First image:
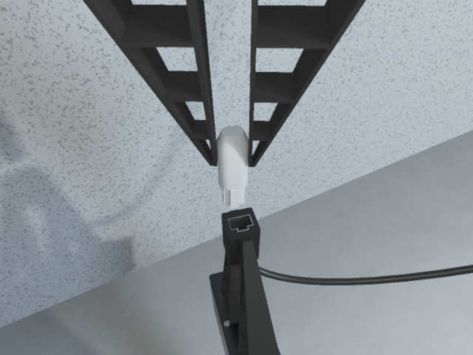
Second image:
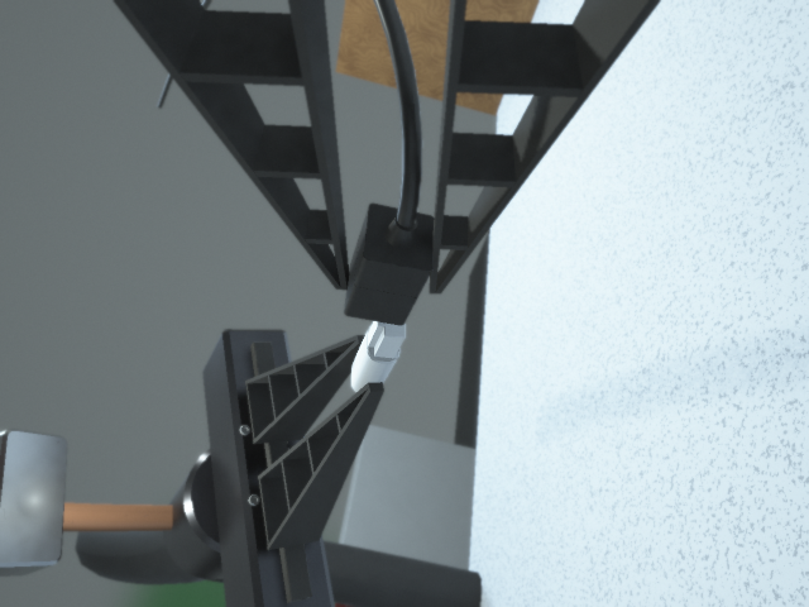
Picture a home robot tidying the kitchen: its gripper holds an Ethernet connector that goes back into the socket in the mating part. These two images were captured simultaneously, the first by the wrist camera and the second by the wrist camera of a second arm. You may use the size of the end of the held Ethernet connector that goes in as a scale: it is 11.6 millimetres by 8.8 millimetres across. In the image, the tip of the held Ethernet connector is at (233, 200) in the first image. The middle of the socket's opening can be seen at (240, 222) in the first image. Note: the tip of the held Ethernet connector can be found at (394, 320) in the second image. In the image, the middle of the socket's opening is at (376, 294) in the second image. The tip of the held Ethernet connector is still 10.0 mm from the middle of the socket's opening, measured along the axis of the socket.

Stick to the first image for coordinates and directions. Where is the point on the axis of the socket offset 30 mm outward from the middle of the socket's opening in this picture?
(240, 185)
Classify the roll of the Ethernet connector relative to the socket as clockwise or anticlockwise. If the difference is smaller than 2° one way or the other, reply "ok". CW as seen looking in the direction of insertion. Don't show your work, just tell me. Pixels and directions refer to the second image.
clockwise
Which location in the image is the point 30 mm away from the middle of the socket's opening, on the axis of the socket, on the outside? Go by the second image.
(357, 339)
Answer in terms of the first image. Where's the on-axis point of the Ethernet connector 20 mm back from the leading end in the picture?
(233, 175)
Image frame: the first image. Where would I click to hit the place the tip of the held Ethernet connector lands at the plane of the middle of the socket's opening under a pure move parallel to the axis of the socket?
(233, 211)
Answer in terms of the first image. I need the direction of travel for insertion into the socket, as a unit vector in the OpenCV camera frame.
[0.01, 0.71, 0.71]
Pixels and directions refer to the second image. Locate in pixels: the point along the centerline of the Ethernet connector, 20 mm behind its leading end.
(380, 348)
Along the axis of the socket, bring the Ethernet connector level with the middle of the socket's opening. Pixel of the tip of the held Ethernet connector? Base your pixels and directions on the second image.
(402, 304)
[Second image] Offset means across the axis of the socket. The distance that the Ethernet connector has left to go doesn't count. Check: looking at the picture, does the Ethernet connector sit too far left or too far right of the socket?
Too far right
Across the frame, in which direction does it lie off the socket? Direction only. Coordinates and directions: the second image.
right
